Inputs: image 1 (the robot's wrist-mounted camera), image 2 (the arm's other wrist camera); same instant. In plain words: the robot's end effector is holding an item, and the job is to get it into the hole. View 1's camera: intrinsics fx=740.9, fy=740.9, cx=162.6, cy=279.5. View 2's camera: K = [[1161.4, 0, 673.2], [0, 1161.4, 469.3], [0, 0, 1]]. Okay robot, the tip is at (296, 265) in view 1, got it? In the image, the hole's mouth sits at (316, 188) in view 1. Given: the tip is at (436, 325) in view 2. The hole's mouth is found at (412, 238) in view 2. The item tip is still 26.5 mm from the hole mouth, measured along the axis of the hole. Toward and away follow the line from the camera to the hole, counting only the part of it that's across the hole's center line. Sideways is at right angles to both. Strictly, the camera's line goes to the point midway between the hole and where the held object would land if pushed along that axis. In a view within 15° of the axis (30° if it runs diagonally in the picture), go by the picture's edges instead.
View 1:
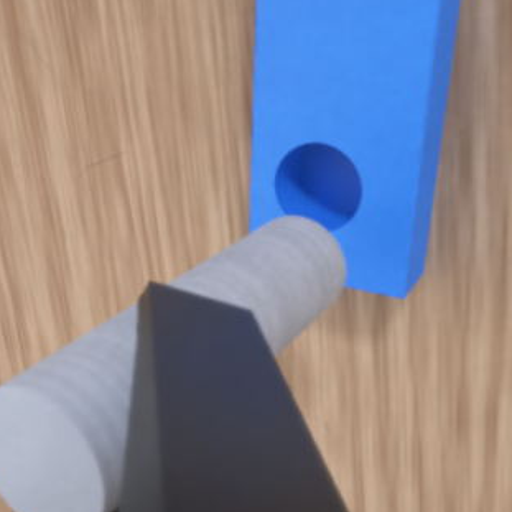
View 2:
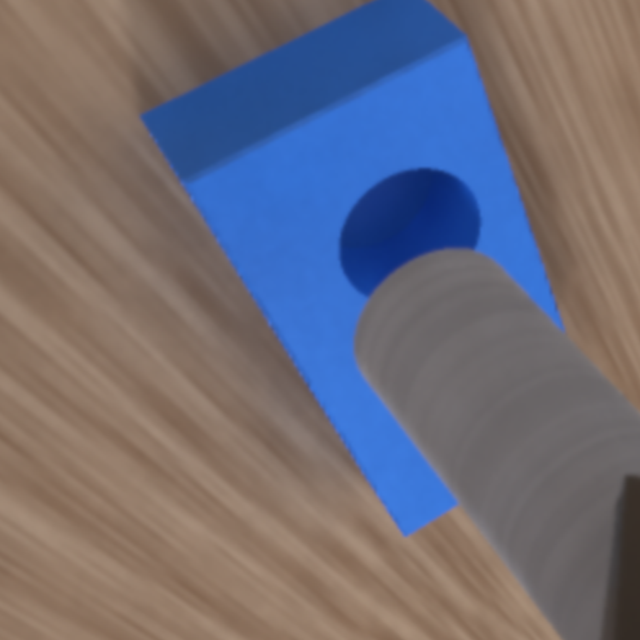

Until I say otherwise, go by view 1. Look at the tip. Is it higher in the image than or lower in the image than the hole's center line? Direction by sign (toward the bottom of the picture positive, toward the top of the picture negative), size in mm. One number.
8.0

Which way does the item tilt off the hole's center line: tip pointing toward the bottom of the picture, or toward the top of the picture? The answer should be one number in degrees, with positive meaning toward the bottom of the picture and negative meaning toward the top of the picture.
1

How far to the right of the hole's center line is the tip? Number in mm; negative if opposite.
6.8

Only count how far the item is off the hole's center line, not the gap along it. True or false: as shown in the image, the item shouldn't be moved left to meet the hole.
False

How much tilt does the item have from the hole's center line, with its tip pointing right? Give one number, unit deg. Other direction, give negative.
1
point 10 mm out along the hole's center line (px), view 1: (299, 200)
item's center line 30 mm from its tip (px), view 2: (569, 482)
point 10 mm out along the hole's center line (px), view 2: (444, 275)
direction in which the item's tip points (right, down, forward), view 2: [-0.58, -0.62, 0.54]
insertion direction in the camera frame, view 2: [-0.55, -0.61, 0.56]
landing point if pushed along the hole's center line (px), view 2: (348, 216)
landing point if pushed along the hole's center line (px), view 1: (341, 226)

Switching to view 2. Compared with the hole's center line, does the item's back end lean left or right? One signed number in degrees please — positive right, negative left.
1

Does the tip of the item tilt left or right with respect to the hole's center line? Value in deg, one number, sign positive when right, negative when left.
-1
